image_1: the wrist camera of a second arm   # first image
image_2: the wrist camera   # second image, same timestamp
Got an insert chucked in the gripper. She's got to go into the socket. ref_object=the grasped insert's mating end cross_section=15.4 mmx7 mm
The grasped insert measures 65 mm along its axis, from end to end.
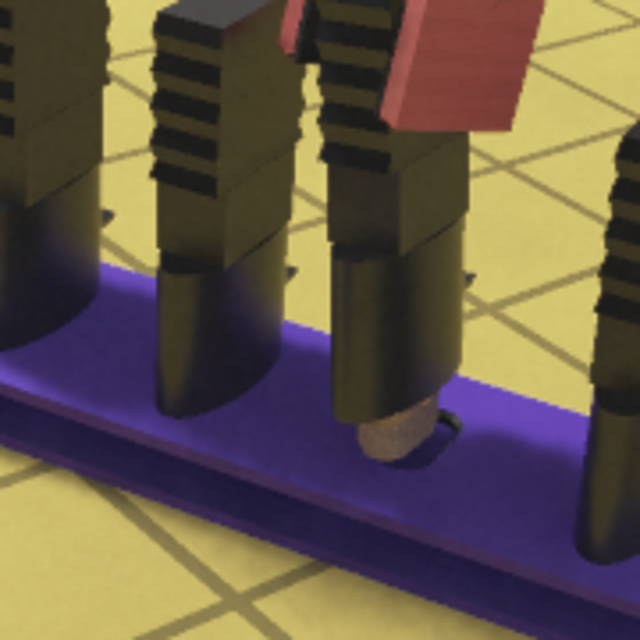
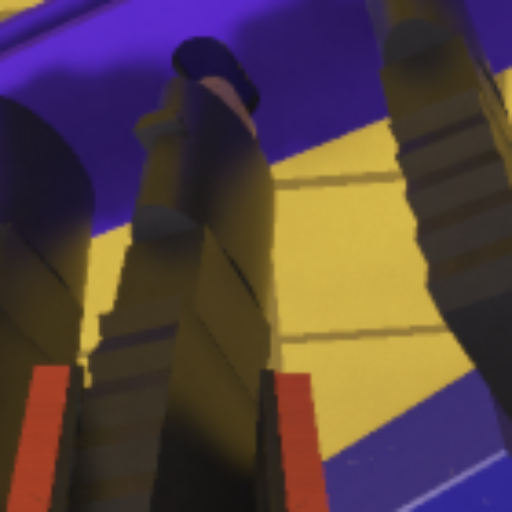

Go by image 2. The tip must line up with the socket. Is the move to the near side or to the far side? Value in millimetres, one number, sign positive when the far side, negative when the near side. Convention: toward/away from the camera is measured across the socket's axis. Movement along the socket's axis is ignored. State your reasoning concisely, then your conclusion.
Image 2: tip at (225, 110), socket at (216, 80)
Image 1: tip at (398, 439), socket at (418, 437)
Let g be the gap along the axis, d the offset away from image 2's camera, and s the offset to the right in image 2
s ≈ 1.1 mm
In image 2 it looks 4.4 mm out along the axis: 0.65 g + 0.76 d = 4.4
In image 1 it looks -0.5 mm out along the axis: 0.84 g - 0.34 d - 0.41 s = -0.5
Solving: g = 1.7 mm, d = 4.3 mm
Final answer: -4.3

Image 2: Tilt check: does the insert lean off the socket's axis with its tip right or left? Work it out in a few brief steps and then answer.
Tip at (225, 110)
50 mm back along its center line: (177, 444)
If it were straight, that would be at (239, 449)
The difference has a component of 61.7 px left
At about 9.71 px/mm, that's 61.7 / 9.71 = 6.4 mm
Its rear end leans asin(6.4 / 50) = 7° that way, so its tip points right
Final answer: Right

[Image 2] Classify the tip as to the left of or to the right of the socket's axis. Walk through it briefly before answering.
Tip at (225, 110), socket at (216, 80)
Gap along the axis ≈ 1.7 mm
Pushed straight in, it lands at (224, 102)
Its miss has a component of 7.6 px right
Scale that way ≈ 6.84 px/mm
Offset = 7.6 / 6.84 = 1.1 mm
Final answer: Right

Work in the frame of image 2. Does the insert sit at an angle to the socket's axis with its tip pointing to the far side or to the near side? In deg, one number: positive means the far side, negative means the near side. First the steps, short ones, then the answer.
If it were straight, the insert would be seen about 42° from end-on
It's seen about 42° from end-on
Its rear end leans 42 - 42 = 0°
Final answer: 0

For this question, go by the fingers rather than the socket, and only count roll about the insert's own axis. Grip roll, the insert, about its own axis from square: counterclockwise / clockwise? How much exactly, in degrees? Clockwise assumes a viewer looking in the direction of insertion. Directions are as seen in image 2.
28° counterclockwise

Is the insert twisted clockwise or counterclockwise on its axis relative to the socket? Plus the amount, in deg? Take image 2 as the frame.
3° clockwise
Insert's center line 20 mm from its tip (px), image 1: (399, 302)
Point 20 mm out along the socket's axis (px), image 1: (430, 309)
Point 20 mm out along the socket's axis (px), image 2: (219, 184)
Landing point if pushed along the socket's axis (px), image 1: (397, 450)
